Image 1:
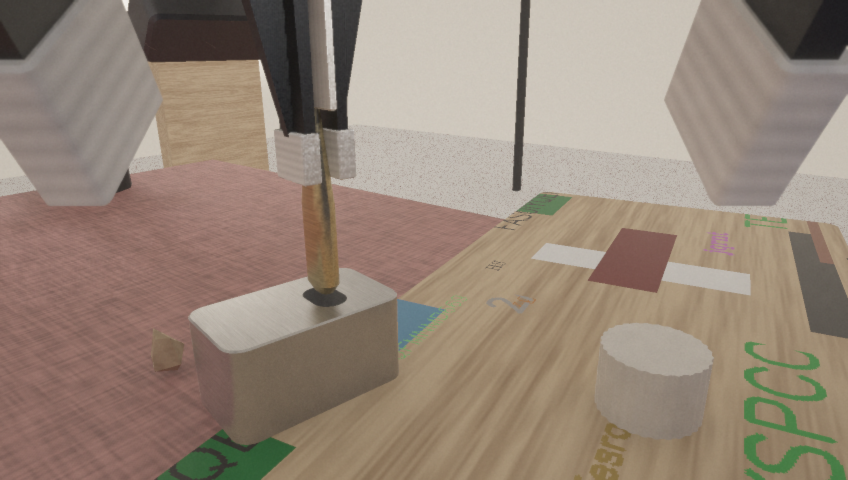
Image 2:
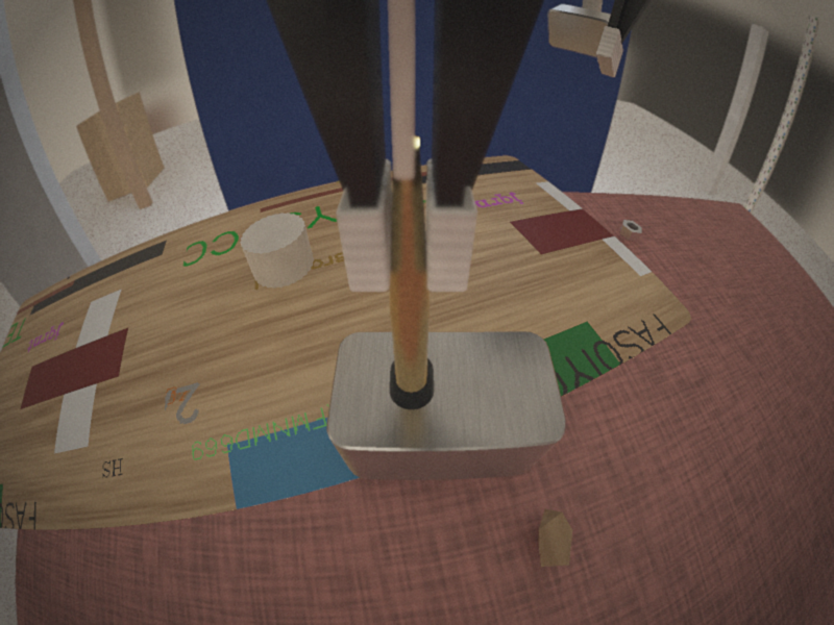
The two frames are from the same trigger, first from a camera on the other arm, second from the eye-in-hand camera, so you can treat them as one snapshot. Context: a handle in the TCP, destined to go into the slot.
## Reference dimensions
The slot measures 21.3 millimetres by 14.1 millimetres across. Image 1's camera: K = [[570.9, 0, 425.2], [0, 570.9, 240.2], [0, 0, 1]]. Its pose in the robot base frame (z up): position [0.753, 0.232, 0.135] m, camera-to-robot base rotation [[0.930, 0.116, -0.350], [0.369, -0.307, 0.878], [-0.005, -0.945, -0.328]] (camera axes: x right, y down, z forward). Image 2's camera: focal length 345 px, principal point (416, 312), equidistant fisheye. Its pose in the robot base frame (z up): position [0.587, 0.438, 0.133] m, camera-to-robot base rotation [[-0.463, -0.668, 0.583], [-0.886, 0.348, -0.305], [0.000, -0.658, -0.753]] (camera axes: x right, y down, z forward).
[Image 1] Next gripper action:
It's lined up and straight, so guide it straight in.
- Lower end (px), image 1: (324, 289)
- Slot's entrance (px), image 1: (324, 296)
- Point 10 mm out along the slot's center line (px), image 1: (323, 273)
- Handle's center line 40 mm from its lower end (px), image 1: (317, 193)
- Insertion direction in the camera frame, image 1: [0.01, 0.94, 0.33]
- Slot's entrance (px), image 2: (411, 379)
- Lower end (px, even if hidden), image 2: (411, 375)
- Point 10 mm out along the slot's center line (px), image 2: (411, 362)
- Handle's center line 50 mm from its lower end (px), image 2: (408, 246)
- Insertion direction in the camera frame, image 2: [0.00, 0.66, 0.75]
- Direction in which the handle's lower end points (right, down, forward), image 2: [0.00, 0.66, 0.75]
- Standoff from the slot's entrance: 3 mm
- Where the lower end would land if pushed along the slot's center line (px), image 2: (411, 379)
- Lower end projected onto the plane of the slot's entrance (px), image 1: (324, 296)
